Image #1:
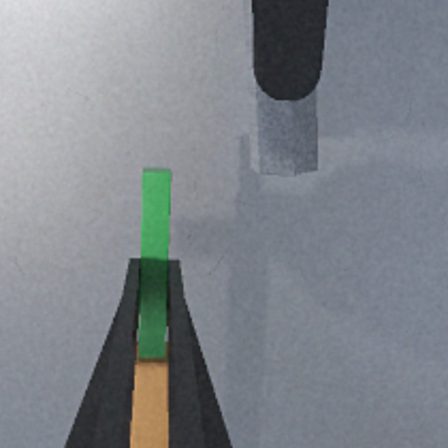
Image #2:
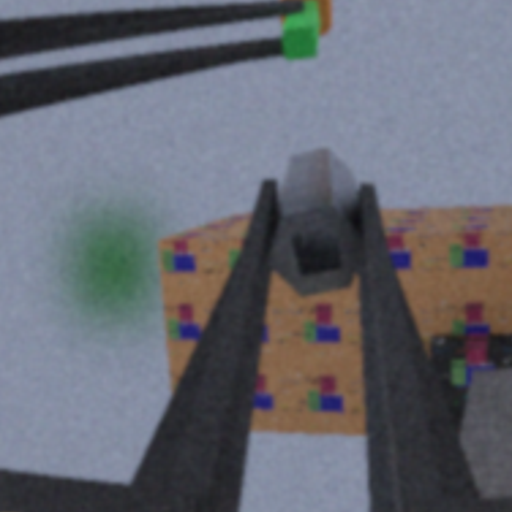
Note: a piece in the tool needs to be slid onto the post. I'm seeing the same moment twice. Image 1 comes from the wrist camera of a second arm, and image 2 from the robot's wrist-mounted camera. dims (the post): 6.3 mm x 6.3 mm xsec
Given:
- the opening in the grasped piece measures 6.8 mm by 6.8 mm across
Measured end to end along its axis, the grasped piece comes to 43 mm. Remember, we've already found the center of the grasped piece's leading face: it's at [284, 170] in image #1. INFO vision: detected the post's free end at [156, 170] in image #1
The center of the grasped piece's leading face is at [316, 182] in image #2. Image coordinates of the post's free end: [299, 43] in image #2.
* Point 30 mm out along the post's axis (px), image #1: [160, 34]
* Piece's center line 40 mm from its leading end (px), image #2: [316, 245]
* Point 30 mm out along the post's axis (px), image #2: [292, 75]
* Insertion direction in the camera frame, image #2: [0.03, -0.32, 0.95]
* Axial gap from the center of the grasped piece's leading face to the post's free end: 1 mm
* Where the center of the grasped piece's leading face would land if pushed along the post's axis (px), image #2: [316, 180]
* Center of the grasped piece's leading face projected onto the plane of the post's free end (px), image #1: [283, 174]
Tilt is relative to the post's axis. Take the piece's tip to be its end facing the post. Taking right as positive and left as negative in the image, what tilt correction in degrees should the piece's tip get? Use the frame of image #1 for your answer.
-5°
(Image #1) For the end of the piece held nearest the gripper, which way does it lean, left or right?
left
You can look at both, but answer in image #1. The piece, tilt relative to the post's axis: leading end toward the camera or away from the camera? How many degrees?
Toward, 1°
